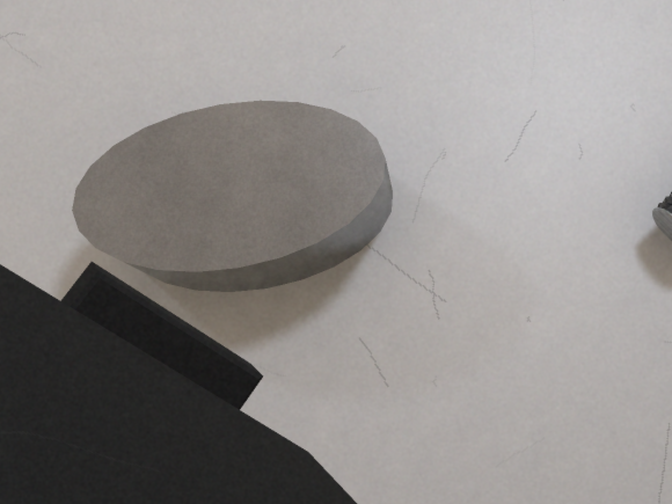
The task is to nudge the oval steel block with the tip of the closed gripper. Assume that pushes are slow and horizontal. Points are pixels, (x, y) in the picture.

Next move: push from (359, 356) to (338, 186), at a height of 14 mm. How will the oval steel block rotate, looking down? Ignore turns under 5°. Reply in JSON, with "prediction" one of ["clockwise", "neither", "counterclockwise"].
{"prediction": "counterclockwise"}

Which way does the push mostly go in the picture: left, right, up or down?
up
